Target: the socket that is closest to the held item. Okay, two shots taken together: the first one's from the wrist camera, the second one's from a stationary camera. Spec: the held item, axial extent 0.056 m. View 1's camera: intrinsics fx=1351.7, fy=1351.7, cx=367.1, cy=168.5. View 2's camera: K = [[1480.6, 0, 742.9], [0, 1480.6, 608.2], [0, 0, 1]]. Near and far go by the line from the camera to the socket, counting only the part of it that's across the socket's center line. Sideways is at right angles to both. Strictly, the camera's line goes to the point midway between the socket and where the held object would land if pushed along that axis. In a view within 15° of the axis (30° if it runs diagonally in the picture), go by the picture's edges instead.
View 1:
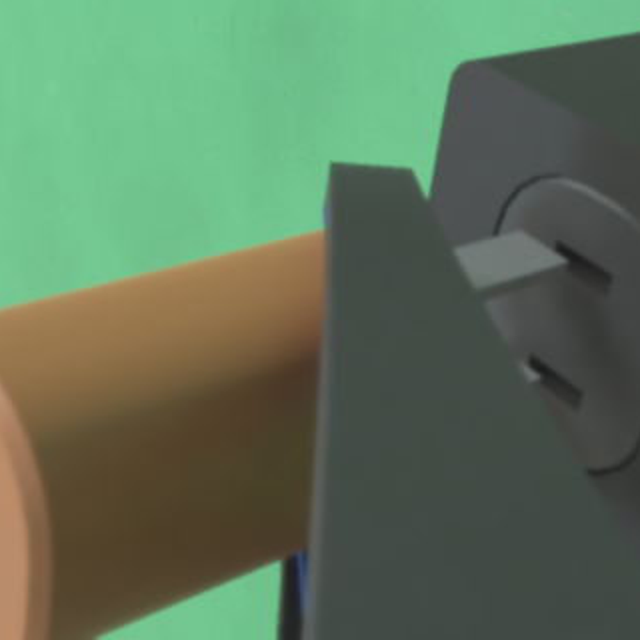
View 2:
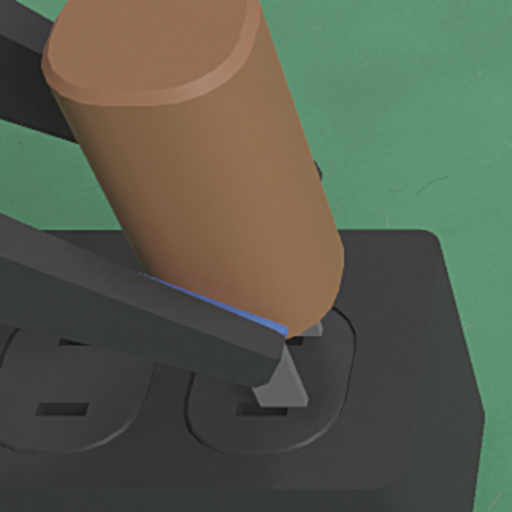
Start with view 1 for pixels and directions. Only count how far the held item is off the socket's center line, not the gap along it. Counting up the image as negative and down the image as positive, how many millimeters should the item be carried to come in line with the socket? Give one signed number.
+3 mm
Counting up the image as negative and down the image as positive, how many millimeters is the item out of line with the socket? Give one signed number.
-3 mm
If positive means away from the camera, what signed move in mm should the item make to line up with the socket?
-2 mm
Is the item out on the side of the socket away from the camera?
Yes
